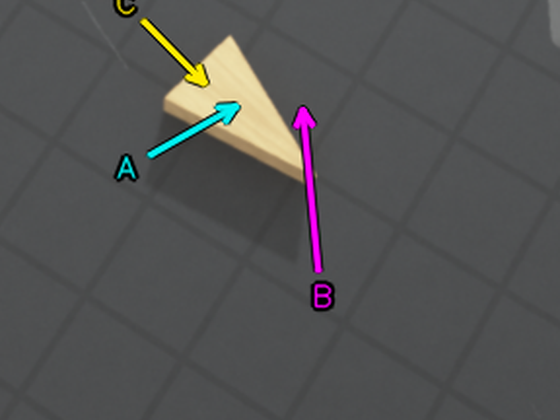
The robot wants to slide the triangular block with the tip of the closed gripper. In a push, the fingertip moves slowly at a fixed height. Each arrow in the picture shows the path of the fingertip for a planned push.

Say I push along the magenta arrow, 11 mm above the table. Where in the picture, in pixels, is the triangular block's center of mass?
[234, 108]

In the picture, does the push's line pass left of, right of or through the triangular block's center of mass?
Right of it

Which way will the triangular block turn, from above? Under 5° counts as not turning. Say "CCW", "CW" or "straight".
CCW
